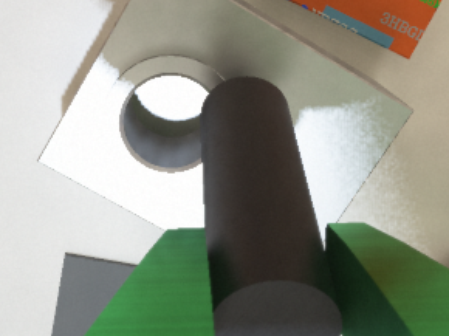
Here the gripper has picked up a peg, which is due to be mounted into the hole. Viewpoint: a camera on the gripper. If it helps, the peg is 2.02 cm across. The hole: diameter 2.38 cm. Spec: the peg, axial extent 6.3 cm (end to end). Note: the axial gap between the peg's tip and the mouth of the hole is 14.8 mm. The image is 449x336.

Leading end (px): [244, 115]
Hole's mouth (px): [170, 123]
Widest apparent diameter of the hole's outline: 96 px
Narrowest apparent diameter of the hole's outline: 92 px
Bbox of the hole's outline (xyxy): [123, 77, 218, 168]
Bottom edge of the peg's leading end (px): [242, 152]
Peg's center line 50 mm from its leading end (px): [266, 271]
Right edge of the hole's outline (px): [218, 123]
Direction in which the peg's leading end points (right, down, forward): [-0.01, -0.51, 0.86]
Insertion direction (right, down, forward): [-0.01, -0.24, 0.97]
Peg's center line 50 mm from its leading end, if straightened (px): [270, 193]
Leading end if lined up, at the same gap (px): [169, 140]
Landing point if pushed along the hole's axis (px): [239, 101]
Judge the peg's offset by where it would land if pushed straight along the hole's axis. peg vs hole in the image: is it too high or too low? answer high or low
high
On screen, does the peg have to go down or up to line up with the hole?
Down
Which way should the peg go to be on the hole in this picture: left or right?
left
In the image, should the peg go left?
Yes
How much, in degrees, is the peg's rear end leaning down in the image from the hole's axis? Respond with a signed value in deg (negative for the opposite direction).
+16.8
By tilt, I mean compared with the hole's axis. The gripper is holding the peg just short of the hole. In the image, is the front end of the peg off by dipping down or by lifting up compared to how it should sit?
up
